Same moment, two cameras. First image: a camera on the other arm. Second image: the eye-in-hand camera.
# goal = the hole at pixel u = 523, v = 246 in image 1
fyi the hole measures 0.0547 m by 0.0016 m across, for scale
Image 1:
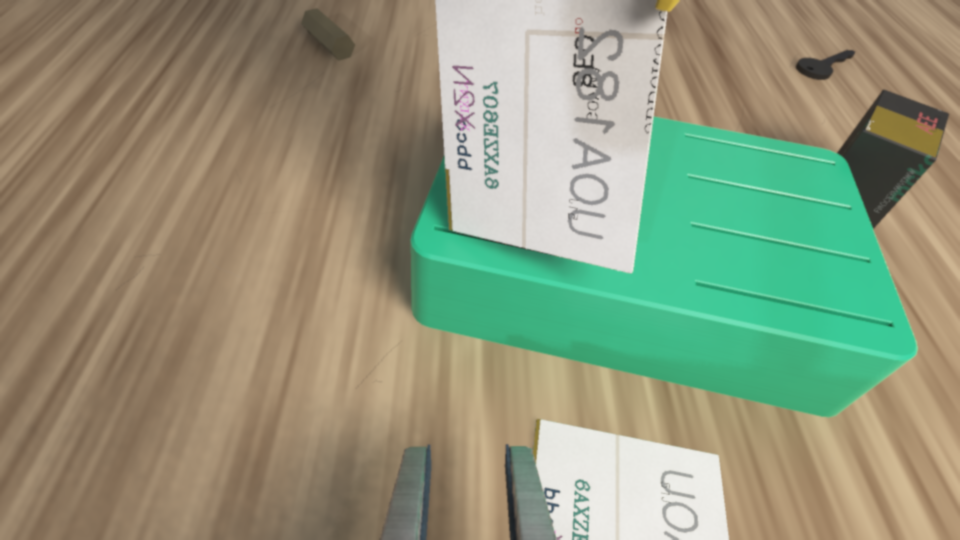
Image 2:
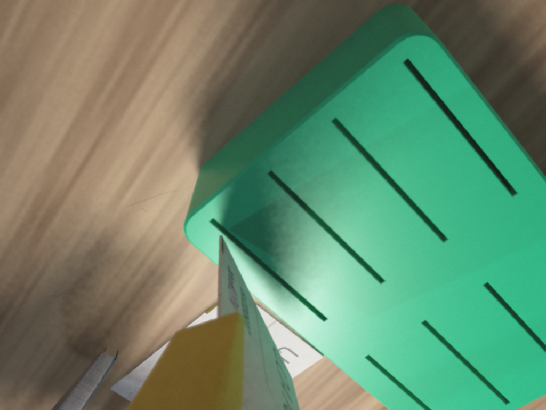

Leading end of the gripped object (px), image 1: [533, 249]
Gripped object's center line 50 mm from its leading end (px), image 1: [538, 53]
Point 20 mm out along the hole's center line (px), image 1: [534, 195]
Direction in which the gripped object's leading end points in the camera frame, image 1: [0.03, 0.87, 0.50]
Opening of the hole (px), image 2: [271, 272]
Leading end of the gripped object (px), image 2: [256, 308]
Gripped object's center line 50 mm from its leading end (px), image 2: [269, 386]
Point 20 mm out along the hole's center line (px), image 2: [270, 313]
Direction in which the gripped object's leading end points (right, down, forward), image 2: [-0.09, -0.19, 0.98]
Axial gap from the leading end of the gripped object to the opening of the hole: 8.7 mm
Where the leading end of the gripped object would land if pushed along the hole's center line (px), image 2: [257, 291]
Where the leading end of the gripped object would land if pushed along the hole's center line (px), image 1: [528, 270]
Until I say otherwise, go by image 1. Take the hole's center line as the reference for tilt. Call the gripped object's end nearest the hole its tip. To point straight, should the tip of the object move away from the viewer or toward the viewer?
away
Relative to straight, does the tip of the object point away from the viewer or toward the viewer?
toward
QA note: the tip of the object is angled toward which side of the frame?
Right
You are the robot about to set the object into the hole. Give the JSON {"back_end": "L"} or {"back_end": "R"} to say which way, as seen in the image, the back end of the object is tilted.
{"back_end": "L"}
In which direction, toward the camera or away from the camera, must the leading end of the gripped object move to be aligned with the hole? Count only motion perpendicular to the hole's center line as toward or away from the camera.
Away
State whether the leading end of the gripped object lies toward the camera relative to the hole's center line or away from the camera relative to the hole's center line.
Toward
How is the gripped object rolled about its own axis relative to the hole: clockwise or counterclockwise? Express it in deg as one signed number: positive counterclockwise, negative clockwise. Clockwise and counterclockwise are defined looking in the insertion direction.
-19
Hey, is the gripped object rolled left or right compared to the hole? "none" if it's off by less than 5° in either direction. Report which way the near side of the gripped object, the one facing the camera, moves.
Left
